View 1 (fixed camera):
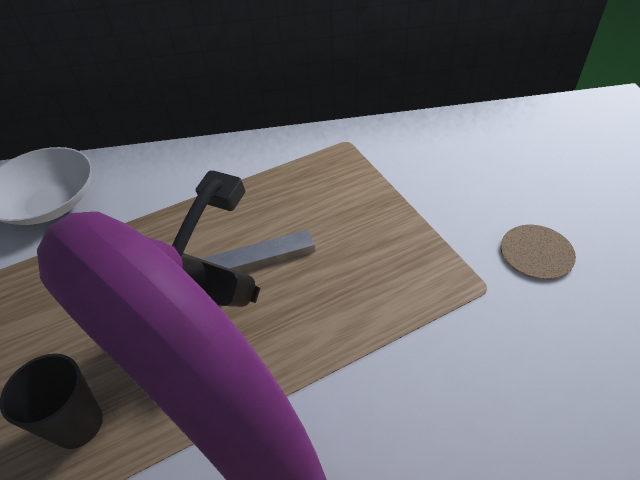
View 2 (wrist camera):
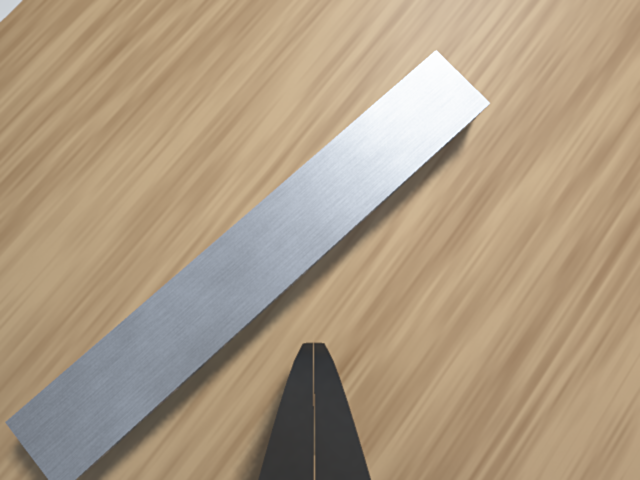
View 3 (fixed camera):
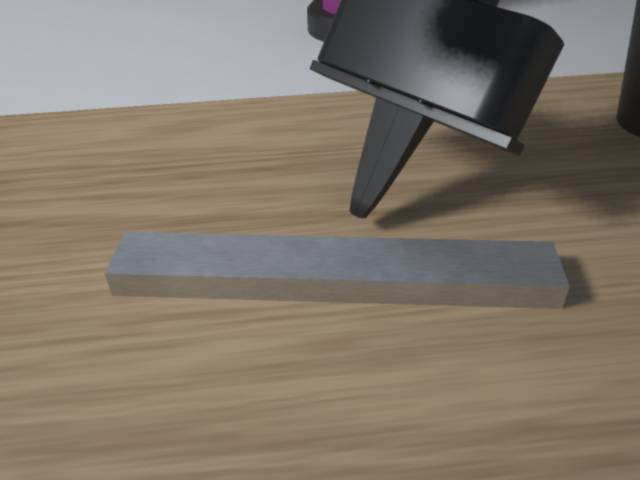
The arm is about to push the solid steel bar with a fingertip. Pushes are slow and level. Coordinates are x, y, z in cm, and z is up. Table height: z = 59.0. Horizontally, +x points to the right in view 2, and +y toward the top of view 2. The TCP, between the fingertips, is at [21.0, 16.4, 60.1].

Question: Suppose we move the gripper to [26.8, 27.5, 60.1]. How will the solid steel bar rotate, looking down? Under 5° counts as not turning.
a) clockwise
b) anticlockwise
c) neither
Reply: b

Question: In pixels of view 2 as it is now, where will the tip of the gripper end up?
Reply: [447, 85]

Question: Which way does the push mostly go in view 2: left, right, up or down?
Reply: up

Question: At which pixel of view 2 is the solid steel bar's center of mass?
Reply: [268, 252]

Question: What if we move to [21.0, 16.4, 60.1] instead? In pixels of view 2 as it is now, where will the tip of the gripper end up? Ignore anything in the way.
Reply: [313, 347]

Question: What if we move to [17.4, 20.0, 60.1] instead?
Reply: [226, 255]
